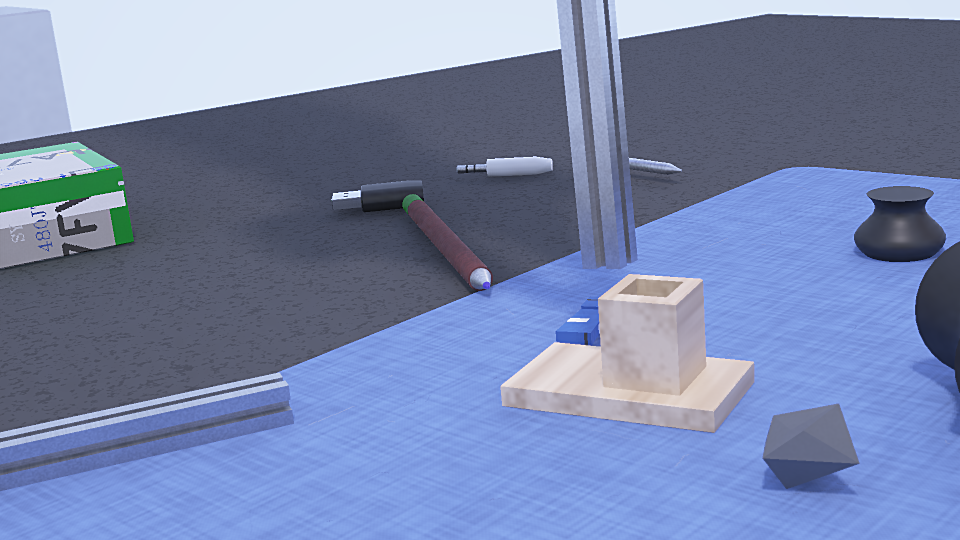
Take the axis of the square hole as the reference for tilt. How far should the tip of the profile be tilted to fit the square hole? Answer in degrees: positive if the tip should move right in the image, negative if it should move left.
-2°
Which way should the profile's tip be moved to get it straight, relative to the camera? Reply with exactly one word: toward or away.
away
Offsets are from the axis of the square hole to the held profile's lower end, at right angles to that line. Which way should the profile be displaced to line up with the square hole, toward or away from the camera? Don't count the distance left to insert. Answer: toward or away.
toward
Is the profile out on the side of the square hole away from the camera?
Yes
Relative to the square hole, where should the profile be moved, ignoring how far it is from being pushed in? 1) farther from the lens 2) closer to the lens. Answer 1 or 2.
2
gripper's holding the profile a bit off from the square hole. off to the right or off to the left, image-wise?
to the left
